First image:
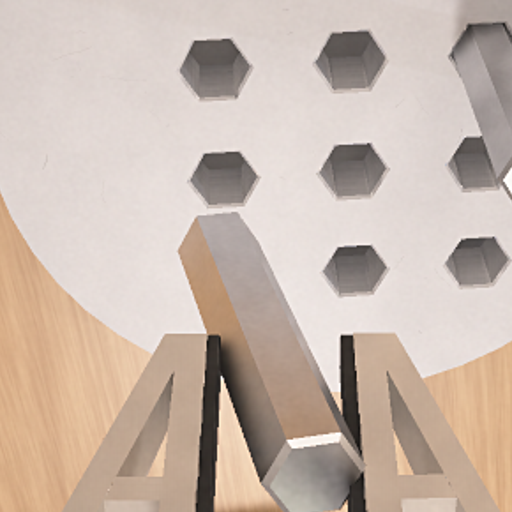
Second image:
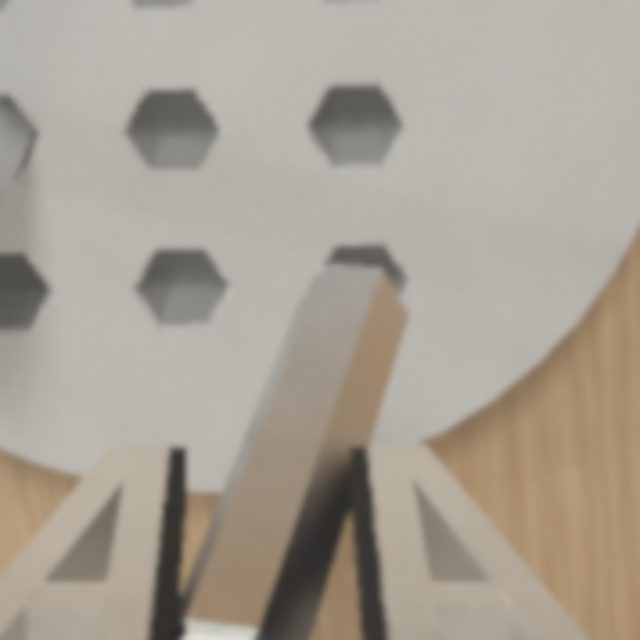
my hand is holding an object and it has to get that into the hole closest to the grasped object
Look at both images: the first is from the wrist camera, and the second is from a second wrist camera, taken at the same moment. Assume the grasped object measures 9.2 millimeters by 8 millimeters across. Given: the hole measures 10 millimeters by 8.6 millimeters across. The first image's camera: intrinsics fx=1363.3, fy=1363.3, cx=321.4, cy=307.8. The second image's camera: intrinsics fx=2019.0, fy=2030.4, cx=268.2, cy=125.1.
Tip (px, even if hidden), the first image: (217, 244)
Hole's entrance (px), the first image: (214, 69)
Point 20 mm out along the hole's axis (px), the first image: (216, 137)
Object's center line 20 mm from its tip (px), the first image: (253, 329)
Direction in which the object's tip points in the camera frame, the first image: [-0.24, -0.46, 0.85]
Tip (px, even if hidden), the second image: (354, 305)
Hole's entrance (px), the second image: (356, 126)
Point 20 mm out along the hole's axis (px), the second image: (355, 197)
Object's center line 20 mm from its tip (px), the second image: (306, 443)
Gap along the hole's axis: 45.0 mm
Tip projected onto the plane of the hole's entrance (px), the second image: (357, 124)
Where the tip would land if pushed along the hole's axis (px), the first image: (214, 71)
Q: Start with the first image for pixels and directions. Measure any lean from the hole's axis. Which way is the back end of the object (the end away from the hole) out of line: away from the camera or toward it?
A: Toward it
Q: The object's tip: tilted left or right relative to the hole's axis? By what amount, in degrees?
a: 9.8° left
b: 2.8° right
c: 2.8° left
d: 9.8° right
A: a
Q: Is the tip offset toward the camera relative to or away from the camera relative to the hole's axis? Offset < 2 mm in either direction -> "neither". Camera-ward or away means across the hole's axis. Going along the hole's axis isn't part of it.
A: neither
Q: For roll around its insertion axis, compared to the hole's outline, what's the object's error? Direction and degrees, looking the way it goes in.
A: Clockwise 2.6°
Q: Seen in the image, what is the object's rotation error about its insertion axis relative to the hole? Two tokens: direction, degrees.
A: clockwise 2.6
